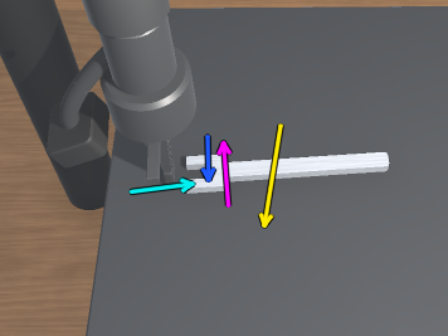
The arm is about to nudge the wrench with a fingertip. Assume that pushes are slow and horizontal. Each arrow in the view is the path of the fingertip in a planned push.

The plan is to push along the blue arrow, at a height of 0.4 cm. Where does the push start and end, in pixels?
From (207, 136) to (208, 179)

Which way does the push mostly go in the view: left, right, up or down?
down

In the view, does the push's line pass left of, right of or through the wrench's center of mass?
Left of it

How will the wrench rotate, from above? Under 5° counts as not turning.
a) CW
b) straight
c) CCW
c
